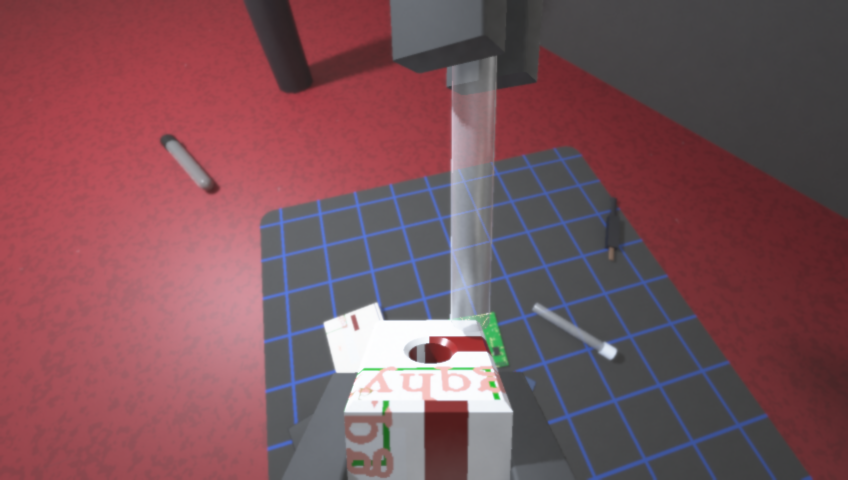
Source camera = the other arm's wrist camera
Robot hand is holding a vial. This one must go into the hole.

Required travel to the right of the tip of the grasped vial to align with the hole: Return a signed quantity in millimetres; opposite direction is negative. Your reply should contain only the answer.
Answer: -9.4
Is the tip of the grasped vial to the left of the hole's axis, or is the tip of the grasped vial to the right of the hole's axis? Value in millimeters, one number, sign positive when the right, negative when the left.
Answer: 9.4
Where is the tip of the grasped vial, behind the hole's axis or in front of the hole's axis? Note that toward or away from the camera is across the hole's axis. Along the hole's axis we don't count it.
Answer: behind
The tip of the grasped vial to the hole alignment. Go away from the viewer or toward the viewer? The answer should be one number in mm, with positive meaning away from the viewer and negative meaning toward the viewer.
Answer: -8.9
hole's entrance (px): (430, 349)
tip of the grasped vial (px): (469, 324)
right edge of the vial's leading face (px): (487, 324)
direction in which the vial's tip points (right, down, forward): [0.01, 0.98, 0.18]
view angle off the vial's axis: 65°
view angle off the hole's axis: 61°
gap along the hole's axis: 2.3 mm
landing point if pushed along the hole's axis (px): (469, 332)
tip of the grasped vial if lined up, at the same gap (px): (430, 339)
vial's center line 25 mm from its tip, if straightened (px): (471, 226)
